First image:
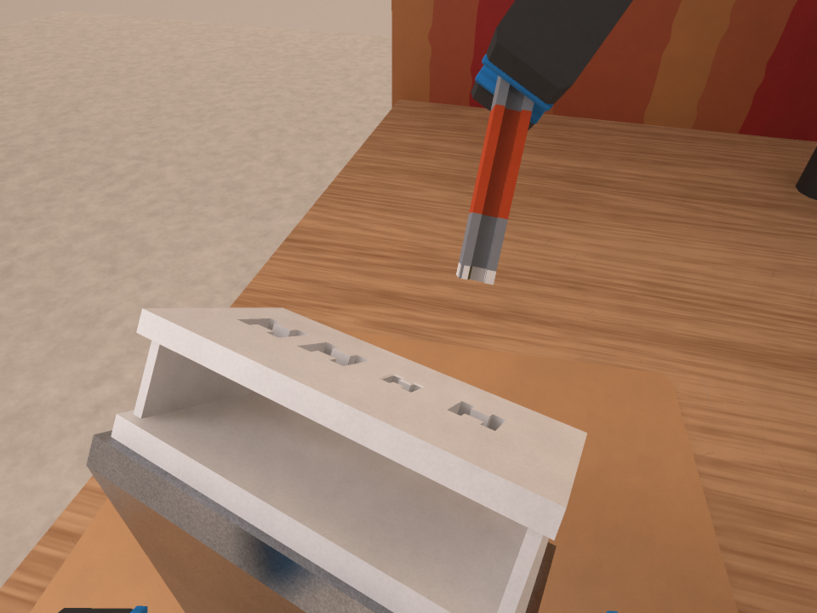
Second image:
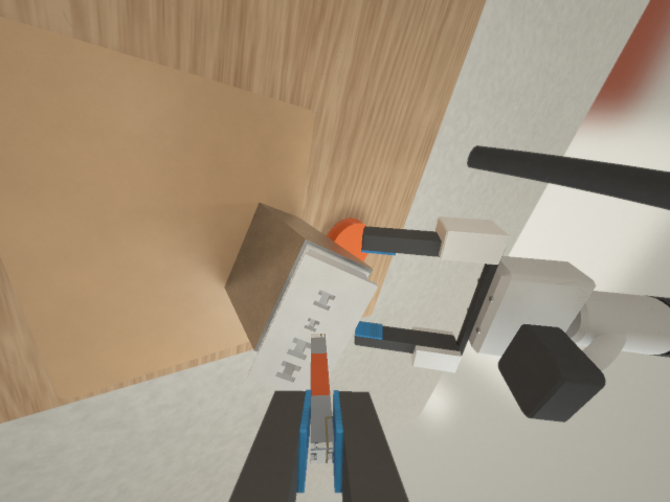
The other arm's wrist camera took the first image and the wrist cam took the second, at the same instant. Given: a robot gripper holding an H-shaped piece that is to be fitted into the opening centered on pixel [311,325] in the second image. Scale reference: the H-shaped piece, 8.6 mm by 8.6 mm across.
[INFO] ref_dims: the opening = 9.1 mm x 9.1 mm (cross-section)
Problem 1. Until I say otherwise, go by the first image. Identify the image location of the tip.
(474, 279)
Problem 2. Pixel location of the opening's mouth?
(401, 382)
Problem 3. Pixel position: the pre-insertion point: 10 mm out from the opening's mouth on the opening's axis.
(412, 347)
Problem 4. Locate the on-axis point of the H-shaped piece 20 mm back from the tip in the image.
(491, 200)
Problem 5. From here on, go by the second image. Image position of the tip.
(318, 339)
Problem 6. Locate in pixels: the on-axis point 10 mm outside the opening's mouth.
(311, 332)
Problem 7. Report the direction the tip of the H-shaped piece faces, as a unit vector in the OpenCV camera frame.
[-0.09, -0.33, 0.94]
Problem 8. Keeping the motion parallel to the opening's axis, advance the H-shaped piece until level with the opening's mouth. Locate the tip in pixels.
(318, 313)
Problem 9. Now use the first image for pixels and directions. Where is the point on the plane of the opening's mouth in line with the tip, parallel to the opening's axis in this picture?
(435, 397)
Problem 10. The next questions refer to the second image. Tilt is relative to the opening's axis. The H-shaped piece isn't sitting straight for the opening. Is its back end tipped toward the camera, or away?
Away
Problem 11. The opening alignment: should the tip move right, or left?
left
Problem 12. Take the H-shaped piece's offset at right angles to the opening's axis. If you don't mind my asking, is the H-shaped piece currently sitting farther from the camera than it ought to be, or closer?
closer
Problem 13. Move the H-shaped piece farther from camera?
Yes
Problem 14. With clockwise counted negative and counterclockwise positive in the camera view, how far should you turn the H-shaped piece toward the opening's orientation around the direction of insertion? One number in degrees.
-23°
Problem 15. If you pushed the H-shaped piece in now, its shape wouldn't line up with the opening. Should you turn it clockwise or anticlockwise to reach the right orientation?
Turn it clockwise.
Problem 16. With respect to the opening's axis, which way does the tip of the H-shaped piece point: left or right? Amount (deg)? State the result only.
2 degrees left
